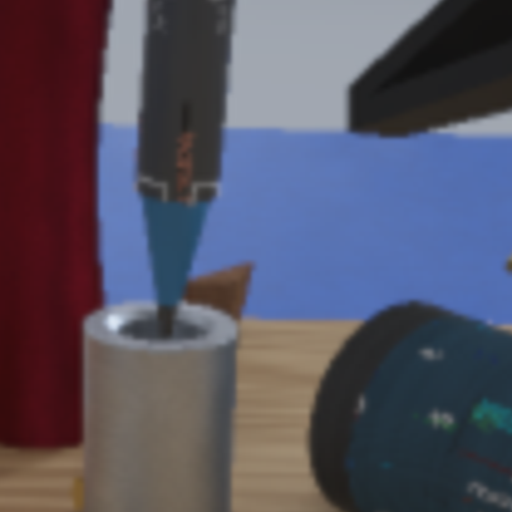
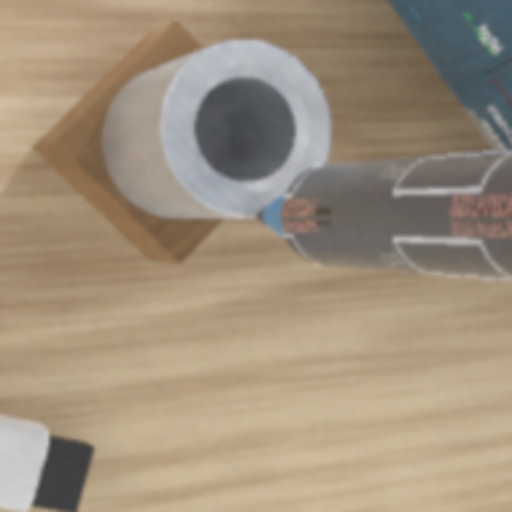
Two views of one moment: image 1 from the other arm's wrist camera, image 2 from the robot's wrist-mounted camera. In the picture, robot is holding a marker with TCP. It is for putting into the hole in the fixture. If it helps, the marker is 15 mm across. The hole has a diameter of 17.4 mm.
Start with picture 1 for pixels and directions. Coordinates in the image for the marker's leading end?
[165, 338]
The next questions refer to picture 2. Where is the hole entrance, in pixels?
[249, 128]
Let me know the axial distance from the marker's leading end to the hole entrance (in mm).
2.1 mm
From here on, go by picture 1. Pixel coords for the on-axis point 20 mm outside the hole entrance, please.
[164, 221]
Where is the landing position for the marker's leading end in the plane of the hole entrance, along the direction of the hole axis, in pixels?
[165, 348]
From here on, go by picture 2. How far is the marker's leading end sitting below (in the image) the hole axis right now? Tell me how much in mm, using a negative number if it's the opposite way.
14.3
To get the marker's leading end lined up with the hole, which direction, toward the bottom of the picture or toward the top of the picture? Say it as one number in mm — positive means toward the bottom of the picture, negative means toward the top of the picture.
-14.3
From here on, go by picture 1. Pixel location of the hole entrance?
[161, 324]
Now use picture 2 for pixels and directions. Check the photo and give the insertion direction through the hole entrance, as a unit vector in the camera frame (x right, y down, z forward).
[-0.45, 0.01, 0.89]
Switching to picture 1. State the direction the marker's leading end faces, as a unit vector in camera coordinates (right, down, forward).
[-0.09, 0.92, 0.39]
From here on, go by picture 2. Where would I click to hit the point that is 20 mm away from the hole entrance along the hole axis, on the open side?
[291, 120]
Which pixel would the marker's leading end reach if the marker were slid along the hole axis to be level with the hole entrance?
[256, 215]
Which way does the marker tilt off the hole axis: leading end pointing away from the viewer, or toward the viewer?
Toward
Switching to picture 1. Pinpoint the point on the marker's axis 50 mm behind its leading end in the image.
[186, 60]
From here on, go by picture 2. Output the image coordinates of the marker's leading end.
[260, 215]
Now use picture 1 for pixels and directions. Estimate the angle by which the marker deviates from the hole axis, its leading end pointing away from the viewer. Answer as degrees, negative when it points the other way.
0
